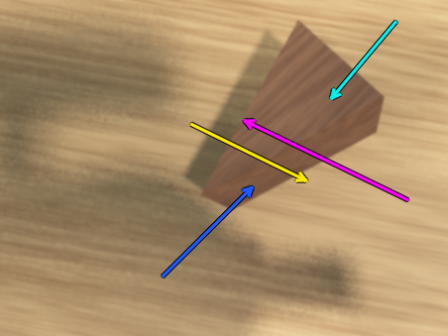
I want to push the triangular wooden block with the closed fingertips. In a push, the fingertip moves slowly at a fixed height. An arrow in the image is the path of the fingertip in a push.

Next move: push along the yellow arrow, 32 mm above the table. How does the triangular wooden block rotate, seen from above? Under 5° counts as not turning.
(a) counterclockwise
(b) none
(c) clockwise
a
